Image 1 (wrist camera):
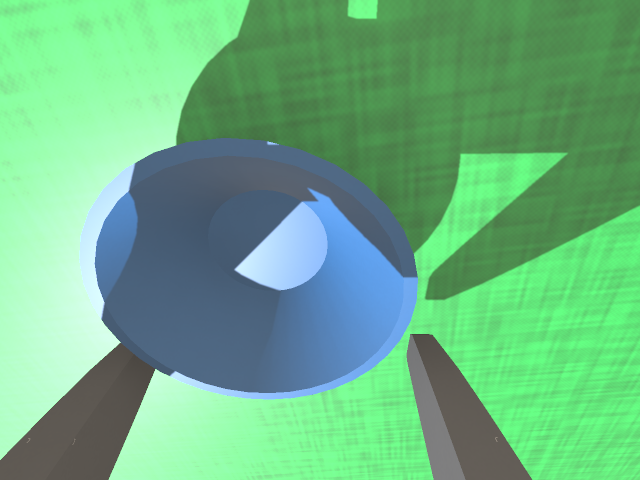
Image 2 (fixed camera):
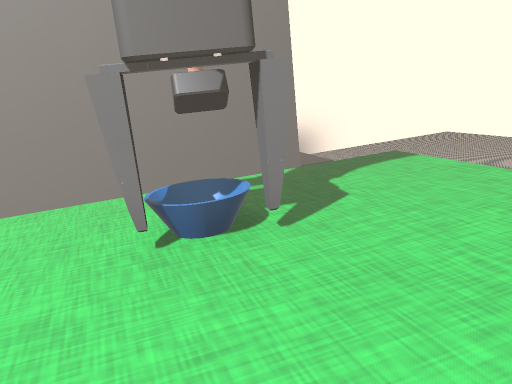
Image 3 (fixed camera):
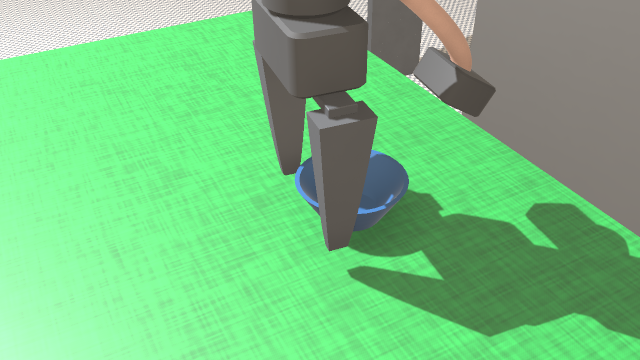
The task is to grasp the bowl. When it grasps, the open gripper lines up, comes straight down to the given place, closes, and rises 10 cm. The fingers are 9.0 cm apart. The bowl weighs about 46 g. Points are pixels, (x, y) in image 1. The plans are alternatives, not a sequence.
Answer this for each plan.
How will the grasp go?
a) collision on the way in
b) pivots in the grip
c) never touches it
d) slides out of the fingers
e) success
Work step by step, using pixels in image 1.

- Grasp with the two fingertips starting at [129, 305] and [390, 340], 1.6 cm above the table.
Way in: clear.
The fingers overlap it by 1.7 cm from their tips.
Width at the pads: 7.6 cm
Once gripped, the pads press on it about 20° from head-on.
Weight: about 46 g
Center of mass: [263, 263], 2.5 cm horizontally from the middle of where it's gripped
The pads can hold that.
Answer: e

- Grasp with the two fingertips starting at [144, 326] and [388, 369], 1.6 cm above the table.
Way in: clear.
The fingers overlap it by 1.6 cm from their tips.
They meet a corner or a slope.
That's too steep for friction to hold.
Answer: d
